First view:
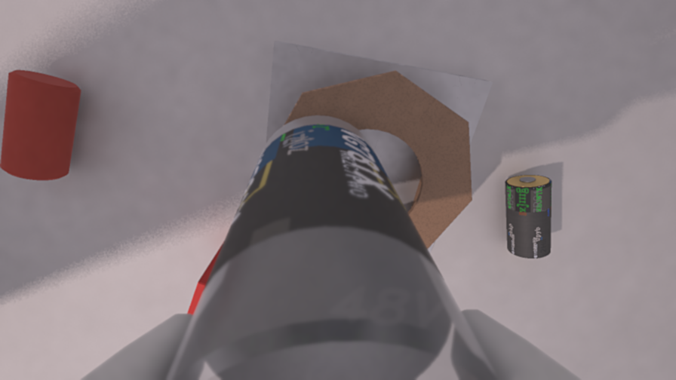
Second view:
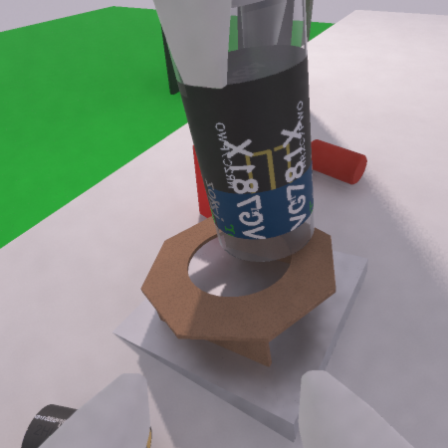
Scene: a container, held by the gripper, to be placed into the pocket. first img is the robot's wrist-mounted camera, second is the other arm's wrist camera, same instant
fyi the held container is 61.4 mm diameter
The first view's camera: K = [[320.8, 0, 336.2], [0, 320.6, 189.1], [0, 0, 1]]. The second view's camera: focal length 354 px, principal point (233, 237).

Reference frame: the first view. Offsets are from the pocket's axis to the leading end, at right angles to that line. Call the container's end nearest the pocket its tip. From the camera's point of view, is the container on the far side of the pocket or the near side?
The near side
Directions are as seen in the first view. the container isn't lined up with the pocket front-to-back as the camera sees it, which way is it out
forward, toward the camera
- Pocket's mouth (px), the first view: (364, 186)
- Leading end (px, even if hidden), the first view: (318, 173)
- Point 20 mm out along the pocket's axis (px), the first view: (368, 203)
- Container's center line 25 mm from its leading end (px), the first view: (319, 194)
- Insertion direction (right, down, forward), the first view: [-0.03, -0.44, 0.90]
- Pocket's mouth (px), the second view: (238, 258)
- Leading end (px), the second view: (265, 230)
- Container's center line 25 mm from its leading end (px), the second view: (260, 198)
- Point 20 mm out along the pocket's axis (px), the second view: (233, 231)
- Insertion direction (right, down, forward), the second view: [0.16, 0.79, 0.59]
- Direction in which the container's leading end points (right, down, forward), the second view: [0.17, 0.77, 0.62]
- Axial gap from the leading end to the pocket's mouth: 4 mm
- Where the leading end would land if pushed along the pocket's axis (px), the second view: (266, 235)
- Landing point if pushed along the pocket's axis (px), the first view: (318, 170)
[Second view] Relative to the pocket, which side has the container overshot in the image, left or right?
Right
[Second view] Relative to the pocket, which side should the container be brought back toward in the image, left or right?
Left
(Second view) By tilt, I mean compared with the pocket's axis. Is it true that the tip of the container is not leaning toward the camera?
Yes
